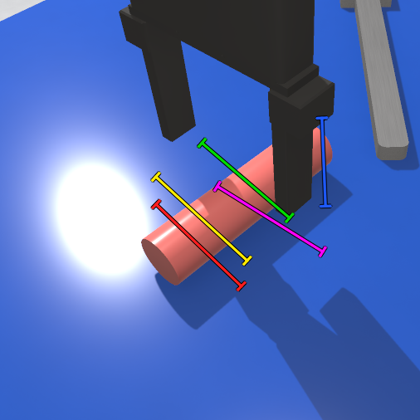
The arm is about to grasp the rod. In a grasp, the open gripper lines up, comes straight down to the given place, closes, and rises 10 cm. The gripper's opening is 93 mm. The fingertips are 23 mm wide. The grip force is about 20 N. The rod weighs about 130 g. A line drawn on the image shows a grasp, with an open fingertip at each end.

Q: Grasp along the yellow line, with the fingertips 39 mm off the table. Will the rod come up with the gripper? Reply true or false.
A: false
